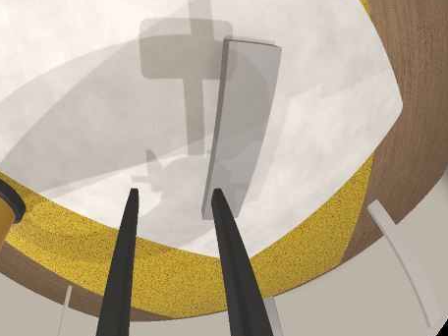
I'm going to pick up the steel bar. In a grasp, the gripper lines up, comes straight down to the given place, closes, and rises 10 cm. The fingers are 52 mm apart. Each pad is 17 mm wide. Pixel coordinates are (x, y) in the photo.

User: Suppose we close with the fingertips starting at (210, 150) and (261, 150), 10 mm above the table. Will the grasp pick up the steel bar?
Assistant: Yes
